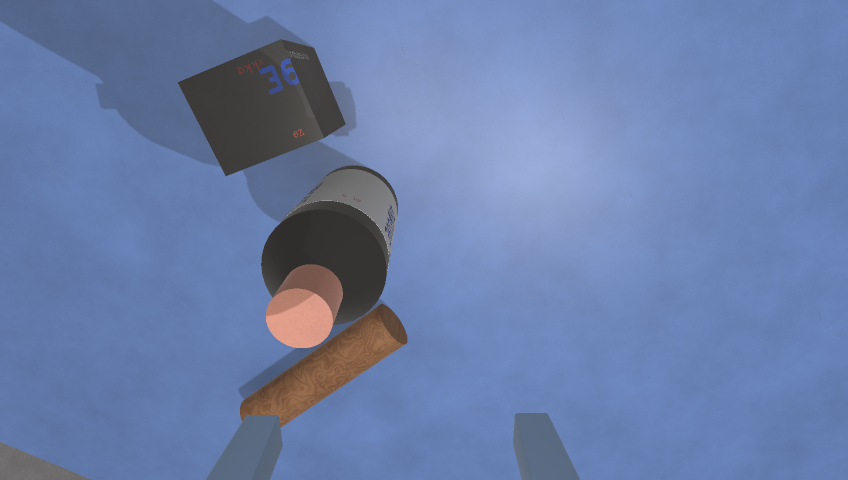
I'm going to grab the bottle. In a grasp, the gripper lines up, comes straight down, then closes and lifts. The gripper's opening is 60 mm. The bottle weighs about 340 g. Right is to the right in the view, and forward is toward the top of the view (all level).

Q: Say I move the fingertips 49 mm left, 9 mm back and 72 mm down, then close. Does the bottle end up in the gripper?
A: No

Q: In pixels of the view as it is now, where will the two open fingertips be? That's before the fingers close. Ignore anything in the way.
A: (211, 324) and (359, 323)

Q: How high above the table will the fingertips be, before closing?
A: 185 mm

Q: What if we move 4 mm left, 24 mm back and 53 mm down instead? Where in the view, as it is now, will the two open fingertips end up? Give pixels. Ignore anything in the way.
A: (315, 383) and (474, 382)

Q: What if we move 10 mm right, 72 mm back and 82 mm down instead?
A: (366, 433) and (494, 432)
